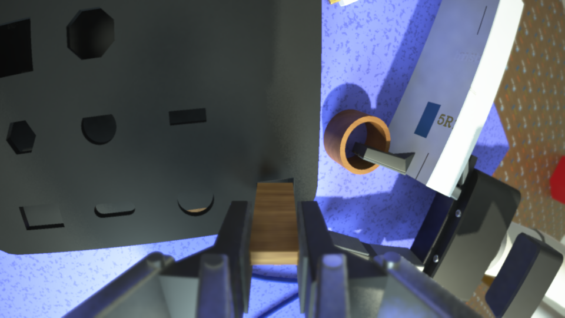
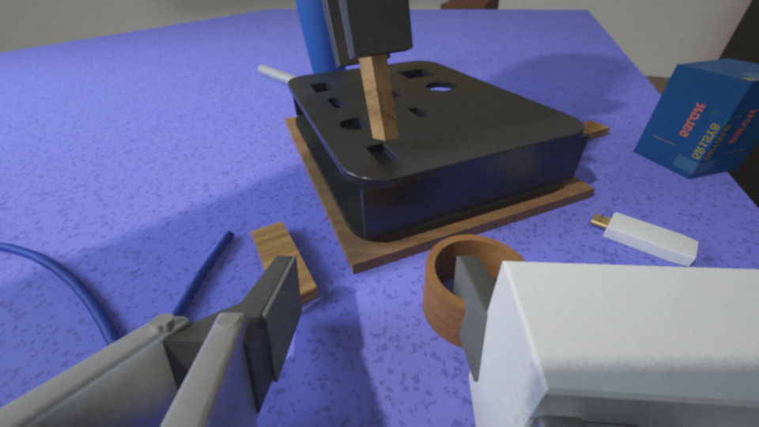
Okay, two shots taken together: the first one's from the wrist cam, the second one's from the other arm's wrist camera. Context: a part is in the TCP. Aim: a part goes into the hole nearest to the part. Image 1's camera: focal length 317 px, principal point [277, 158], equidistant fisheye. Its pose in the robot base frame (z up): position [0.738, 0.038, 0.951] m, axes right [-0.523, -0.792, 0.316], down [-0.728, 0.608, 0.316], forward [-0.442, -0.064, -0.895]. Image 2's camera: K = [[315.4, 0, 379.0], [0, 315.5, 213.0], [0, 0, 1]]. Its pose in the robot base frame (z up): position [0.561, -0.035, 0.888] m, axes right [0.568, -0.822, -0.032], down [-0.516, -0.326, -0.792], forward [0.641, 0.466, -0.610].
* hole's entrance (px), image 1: [276, 189]
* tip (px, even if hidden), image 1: [275, 188]
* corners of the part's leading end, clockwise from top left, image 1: [258, 183], [291, 183], [291, 193], [259, 193]
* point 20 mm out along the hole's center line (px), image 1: [291, 208]
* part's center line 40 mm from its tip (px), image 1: [274, 242]
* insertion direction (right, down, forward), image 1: [-0.32, -0.32, 0.89]
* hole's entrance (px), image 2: [382, 152]
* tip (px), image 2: [385, 138]
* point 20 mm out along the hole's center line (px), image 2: [380, 107]
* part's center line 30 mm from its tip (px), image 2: [373, 63]
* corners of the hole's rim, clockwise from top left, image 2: [365, 146], [383, 143], [399, 159], [380, 163]
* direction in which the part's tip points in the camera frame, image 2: [0.18, 0.92, 0.35]
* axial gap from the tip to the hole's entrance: 0.0052 m
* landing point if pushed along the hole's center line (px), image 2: [385, 149]
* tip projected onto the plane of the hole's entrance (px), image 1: [271, 184]
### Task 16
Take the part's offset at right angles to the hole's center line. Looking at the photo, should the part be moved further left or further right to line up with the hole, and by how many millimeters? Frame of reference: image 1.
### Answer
Further right, 2.1 mm
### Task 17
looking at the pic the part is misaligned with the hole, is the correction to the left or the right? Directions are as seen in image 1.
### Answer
to the right
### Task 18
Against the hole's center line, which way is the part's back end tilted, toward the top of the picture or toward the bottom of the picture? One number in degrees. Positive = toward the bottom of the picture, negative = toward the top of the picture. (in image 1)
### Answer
1.7
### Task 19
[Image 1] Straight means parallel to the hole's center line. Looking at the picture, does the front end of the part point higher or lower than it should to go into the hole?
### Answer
higher
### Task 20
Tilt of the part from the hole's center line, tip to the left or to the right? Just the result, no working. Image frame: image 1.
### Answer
right
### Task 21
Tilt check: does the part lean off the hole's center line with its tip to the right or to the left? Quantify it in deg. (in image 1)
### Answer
right, 18.4°
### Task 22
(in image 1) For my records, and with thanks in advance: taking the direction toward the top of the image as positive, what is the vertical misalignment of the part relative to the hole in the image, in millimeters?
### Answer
+2.7 mm
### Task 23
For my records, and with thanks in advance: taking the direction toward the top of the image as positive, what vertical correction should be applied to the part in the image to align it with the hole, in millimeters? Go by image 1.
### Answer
-2.7 mm
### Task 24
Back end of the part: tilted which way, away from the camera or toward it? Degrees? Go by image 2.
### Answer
Away from the camera, 16.5°
